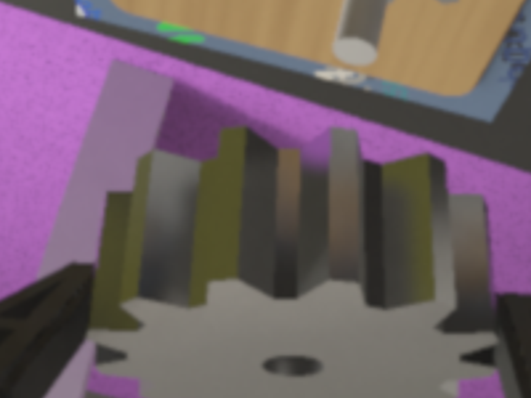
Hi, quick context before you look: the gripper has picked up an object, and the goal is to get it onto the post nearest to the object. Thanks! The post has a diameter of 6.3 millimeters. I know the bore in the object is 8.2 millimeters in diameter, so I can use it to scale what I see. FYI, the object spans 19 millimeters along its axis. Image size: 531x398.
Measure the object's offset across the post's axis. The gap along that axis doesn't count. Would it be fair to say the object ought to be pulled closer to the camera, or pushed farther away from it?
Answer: pulled
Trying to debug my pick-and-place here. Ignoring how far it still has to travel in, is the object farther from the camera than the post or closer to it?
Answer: Farther
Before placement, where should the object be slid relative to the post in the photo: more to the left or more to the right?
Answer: It should be slid more to the right.
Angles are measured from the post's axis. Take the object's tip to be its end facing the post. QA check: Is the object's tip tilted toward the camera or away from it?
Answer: The tip is tilted 4° away from the camera.
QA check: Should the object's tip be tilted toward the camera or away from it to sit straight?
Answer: The tip should be tilted 4° toward the camera.
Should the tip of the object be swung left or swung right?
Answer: It should be swung right.
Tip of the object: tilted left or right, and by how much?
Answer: Left by 10°
